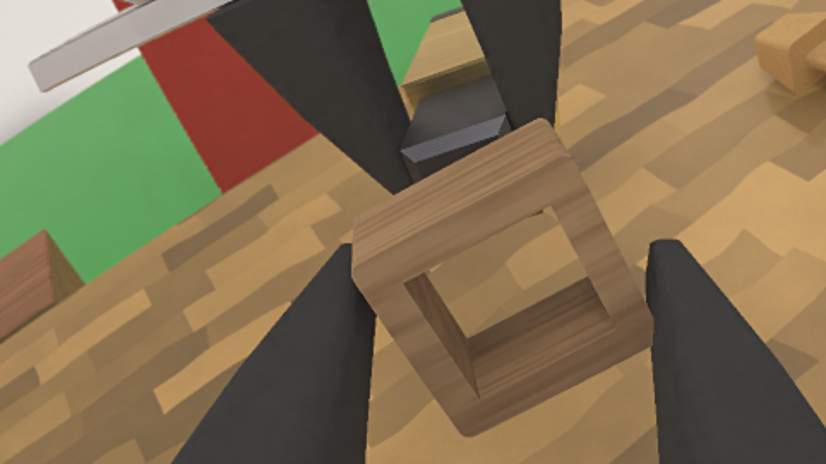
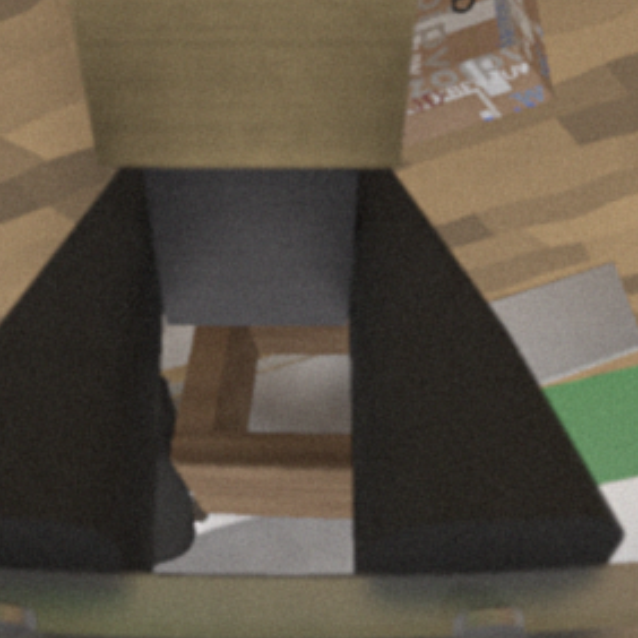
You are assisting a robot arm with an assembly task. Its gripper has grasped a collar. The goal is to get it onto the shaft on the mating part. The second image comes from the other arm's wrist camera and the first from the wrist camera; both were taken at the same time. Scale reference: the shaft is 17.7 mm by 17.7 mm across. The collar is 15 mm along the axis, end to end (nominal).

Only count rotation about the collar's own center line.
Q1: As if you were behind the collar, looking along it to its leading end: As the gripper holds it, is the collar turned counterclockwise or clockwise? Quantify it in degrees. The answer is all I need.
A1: 26° counterclockwise
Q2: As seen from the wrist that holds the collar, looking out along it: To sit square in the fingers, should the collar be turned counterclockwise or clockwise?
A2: clockwise
